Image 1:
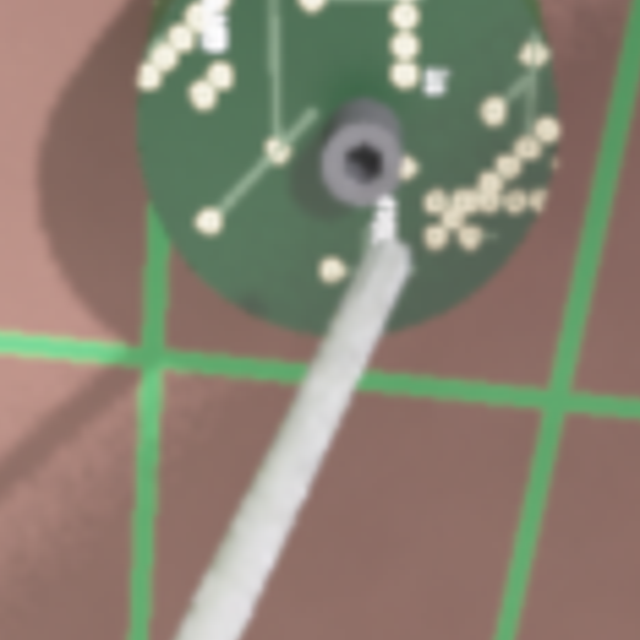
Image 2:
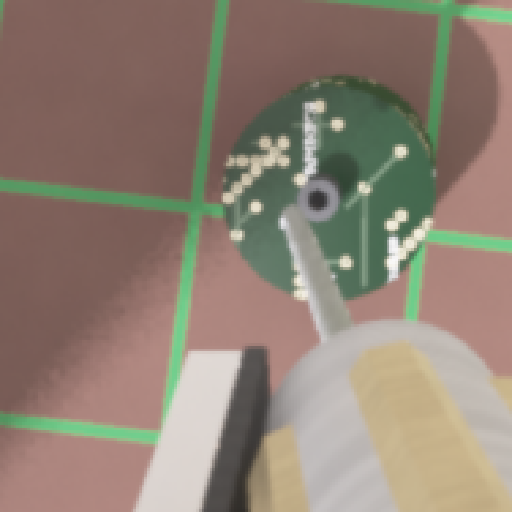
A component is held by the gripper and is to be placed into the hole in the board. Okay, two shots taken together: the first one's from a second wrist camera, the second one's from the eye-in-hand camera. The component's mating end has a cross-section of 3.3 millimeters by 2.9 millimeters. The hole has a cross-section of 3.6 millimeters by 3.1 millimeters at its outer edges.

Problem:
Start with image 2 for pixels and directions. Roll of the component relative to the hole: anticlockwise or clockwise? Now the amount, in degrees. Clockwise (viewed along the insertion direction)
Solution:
Unclear from this view: somewhere between 26.0° clockwise and 4.0° anticlockwise. I'd look again from closer, or from another side.
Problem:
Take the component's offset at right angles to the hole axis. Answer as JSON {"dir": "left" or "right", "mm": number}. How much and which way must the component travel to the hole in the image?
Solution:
{"dir": "right", "mm": 2}
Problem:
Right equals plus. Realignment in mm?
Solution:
2 mm
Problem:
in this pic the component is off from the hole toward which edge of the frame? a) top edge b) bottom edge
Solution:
a
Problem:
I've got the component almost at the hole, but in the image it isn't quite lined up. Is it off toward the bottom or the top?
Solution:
top
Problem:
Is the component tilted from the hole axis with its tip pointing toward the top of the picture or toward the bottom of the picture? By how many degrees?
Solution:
Down, 0.2°
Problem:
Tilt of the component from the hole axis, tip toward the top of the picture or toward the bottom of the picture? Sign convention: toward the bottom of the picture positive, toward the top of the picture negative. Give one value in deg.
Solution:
0.2
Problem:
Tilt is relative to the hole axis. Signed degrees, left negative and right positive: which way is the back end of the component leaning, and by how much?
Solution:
+13.5°
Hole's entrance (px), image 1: [363, 164]
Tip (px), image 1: [389, 256]
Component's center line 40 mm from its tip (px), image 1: [255, 537]
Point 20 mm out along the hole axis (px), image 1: [366, 277]
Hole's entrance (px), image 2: [317, 200]
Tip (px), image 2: [292, 215]
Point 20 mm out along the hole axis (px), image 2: [300, 232]
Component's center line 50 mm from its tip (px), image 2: [339, 335]
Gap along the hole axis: 14 mm
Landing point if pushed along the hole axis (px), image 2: [305, 193]
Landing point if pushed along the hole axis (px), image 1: [386, 177]
